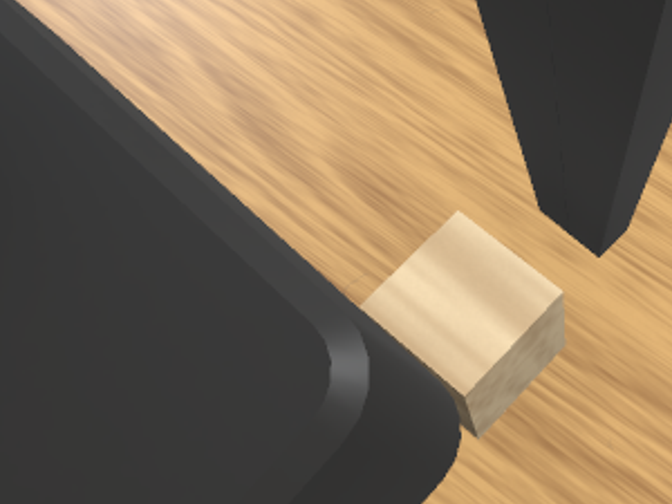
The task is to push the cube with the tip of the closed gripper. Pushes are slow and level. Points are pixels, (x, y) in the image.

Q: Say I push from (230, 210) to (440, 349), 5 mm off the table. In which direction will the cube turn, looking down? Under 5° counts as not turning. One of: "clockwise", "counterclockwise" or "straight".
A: counterclockwise
